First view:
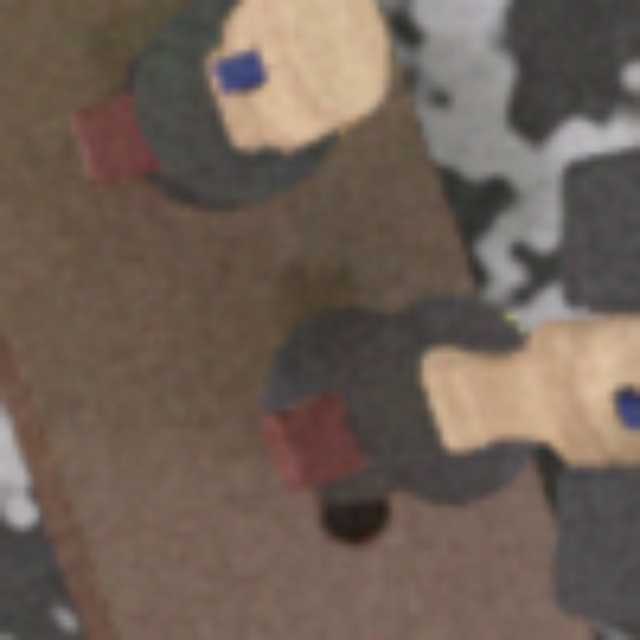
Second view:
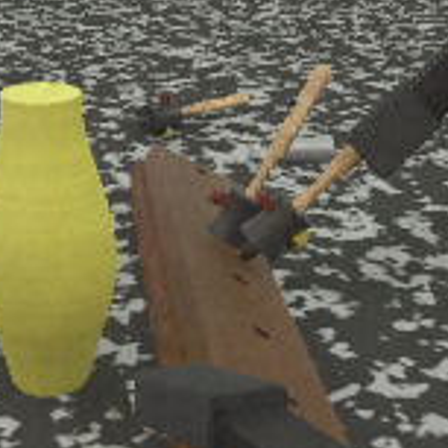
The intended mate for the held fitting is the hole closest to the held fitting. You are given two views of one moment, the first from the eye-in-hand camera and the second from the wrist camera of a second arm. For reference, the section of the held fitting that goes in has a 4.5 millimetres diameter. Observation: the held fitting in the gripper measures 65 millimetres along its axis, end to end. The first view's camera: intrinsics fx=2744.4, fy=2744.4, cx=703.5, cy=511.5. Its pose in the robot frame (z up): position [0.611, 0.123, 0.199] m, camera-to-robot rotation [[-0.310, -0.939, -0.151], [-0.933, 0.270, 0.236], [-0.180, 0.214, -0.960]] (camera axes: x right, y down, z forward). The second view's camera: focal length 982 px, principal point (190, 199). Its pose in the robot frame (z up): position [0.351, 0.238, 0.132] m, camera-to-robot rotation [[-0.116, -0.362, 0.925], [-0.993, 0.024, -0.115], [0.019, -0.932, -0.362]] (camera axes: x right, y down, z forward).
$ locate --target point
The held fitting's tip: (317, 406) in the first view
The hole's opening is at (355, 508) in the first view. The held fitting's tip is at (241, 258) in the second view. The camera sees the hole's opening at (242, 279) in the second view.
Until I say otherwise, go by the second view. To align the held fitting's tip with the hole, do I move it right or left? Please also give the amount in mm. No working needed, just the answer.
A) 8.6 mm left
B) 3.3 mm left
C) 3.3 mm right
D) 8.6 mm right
C
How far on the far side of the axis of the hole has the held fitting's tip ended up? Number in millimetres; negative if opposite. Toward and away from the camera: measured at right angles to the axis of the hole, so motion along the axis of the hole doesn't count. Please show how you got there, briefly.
Leading end at (241, 258), hole at (242, 279)
Gap along the axis ≈ 2.8 mm
Pushed straight in, it lands at (236, 266)
Its miss has a component of 8.1 px farther from the camera
Scale that way ≈ 1.11 px/mm
Offset = 8.1 / 1.11 = 7.3 mm
So: 7.3
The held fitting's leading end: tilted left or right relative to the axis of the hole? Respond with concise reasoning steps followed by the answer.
Leading end at (241, 258)
30 mm back along its center line: (319, 185)
If it were straight, that would be at (295, 167)
The difference has a component of 29.9 px right
At about 3.69 px/mm, that's 29.9 / 3.69 = 8.1 mm
Its tail end leans asin(8.1 / 30) = 16° that way, so its leading end points left
So: left
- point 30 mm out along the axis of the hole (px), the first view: (428, 539)
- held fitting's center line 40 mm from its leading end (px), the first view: (596, 392)
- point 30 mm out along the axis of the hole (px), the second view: (298, 187)
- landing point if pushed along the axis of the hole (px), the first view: (312, 405)
